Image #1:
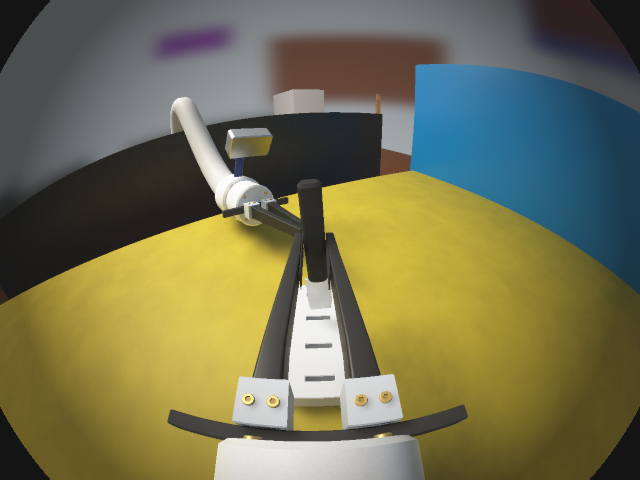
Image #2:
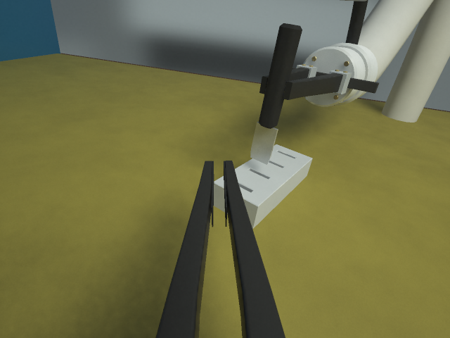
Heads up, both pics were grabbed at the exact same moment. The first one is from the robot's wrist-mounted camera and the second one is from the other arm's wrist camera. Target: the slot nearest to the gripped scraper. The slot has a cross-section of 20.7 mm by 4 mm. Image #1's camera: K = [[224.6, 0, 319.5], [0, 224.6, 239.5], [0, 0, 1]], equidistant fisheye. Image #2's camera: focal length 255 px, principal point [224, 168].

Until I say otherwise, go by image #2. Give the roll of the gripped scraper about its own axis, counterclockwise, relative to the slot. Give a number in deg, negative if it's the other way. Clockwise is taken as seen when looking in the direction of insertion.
2

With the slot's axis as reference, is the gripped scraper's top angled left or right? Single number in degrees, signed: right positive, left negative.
1

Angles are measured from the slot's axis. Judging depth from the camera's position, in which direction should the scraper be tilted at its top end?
Away from the camera's position

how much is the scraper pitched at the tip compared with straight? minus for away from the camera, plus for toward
-2°

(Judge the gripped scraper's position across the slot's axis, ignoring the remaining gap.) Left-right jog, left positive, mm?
-2.4 mm

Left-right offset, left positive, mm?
2.4 mm

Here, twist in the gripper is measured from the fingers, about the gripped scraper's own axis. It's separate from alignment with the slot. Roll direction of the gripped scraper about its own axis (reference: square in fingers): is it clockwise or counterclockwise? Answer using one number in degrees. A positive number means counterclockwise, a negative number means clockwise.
2

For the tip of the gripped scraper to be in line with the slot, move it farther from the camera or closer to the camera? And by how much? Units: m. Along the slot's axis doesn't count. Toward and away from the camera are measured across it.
Closer, 0.0005 m

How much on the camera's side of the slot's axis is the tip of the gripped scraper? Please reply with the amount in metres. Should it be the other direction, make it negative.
-0.0005

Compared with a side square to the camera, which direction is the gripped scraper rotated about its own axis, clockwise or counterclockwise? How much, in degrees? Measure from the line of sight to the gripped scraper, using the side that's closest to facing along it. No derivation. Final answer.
Clockwise, 22 deg
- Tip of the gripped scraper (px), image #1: [320, 308]
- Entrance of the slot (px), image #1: [318, 317]
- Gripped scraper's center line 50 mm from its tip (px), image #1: [316, 259]
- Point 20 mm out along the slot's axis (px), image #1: [317, 302]
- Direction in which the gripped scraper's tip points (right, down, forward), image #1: [0.07, 0.86, 0.51]
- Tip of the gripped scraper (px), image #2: [258, 160]
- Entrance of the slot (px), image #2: [258, 173]
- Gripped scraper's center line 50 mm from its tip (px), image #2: [272, 105]
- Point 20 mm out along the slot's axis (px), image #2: [263, 153]
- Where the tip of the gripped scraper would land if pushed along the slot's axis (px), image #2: [256, 172]
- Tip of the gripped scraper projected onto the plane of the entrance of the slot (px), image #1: [321, 317]
